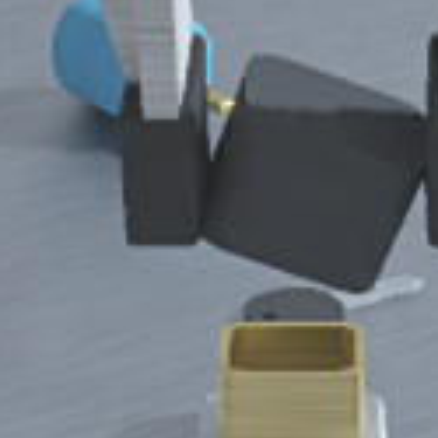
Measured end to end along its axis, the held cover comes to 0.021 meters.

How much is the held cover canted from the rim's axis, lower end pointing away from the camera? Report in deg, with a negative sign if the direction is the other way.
4
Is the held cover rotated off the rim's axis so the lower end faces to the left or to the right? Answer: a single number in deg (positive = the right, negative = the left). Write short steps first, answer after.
Lower end at (286, 236)
20 mm back along its center line: (336, 118)
If it were straight, that would be at (285, 106)
The difference has a component of 50.1 px to the right
At about 7.1 px/mm, that's 50.1 / 7.1 = 7.1 mm
Its top leans asin(7.1 / 20) = 21° that way, so its lower end points to the left
Final answer: -21
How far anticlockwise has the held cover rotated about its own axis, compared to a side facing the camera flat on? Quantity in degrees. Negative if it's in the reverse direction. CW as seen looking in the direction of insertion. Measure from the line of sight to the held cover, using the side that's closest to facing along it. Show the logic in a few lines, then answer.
Across its lower end, its midline runs from (197, 205) to (374, 266)
Square to the camera, that would run from (199, 199) to (373, 272)
So it's rolled about 8° anticlockwise
Final answer: 8
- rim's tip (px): (291, 347)
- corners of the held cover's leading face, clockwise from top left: (202, 171), (374, 231), (374, 304), (191, 241)
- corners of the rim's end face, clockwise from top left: (222, 323), (362, 322), (365, 373), (217, 373)
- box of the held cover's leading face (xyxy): [191, 171, 374, 304]
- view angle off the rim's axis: 62 degrees
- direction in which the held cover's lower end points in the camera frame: [-0.32, 0.75, 0.58]
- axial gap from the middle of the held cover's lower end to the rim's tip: 18.4 mm
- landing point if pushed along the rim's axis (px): (286, 346)
